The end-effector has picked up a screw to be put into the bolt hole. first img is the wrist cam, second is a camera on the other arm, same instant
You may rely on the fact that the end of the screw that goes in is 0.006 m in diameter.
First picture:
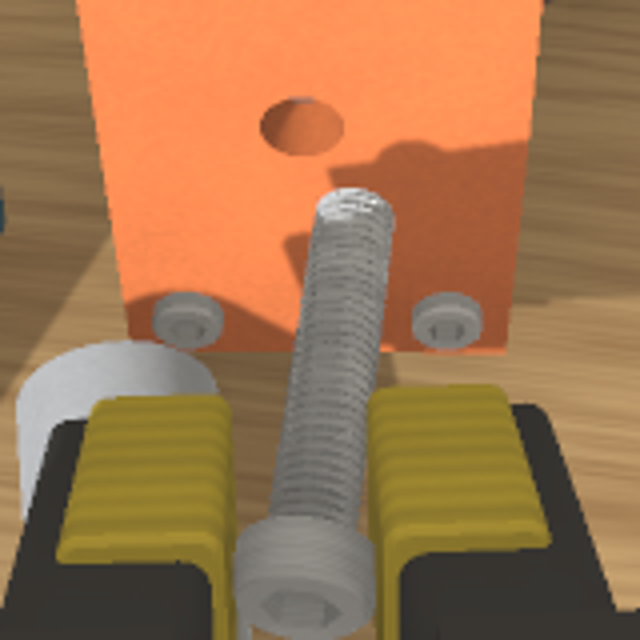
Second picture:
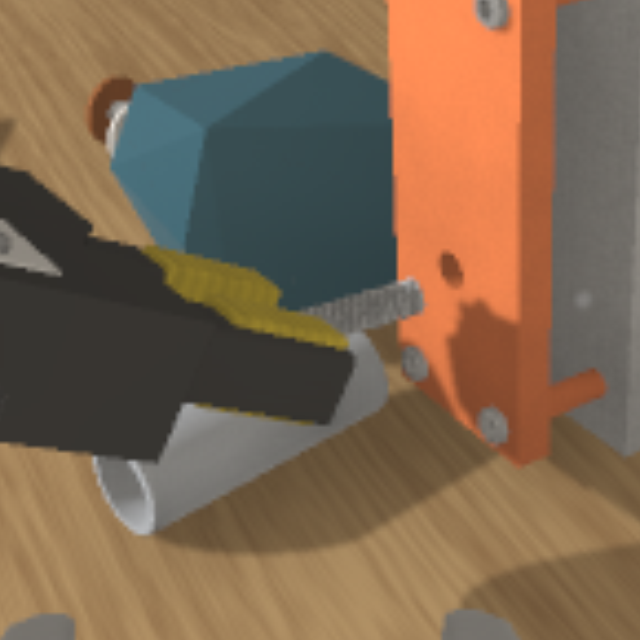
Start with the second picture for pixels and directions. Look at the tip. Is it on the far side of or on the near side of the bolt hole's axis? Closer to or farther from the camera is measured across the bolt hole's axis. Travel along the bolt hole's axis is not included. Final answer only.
near side
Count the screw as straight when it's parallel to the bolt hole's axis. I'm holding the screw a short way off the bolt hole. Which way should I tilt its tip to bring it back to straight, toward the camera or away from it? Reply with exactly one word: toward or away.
away
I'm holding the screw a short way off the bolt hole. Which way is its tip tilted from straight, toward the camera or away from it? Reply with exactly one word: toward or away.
toward
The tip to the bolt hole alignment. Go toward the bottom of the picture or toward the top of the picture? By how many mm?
up, 1.8 mm
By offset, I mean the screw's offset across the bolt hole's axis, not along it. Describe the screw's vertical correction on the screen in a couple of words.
Move it up
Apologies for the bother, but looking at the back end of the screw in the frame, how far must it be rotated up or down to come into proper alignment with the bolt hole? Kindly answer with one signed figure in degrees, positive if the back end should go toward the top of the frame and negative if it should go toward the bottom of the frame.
-3°
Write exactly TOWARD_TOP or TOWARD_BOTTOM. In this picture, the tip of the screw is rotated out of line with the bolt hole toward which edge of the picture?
TOWARD_BOTTOM
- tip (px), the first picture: [355, 213]
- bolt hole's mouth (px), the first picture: [302, 127]
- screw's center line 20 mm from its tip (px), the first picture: [324, 437]
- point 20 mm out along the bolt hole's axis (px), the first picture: [297, 332]
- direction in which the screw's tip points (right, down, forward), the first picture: [0.16, -0.82, 0.55]
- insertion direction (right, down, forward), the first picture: [0.06, -0.83, 0.56]
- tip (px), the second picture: [416, 295]
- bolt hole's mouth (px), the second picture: [451, 270]
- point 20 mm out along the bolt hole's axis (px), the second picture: [345, 309]
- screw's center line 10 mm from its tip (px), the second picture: [358, 312]
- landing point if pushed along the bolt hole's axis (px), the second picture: [466, 277]
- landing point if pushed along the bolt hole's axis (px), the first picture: [354, 121]
